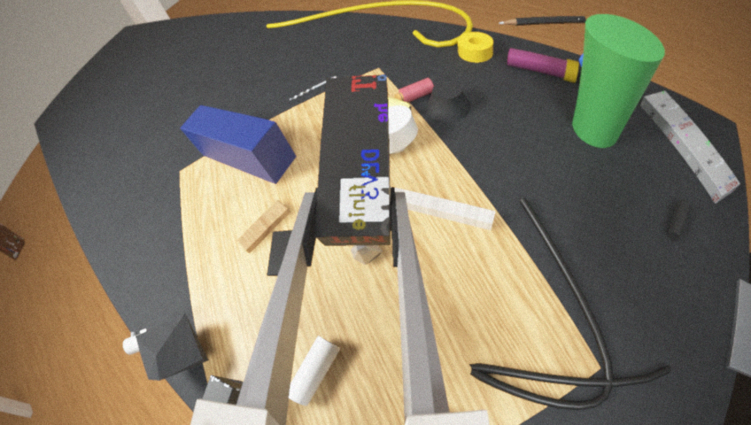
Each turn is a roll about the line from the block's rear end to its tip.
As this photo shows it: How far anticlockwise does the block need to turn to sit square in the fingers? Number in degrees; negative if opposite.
-5
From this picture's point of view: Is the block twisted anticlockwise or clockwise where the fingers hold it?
Anticlockwise
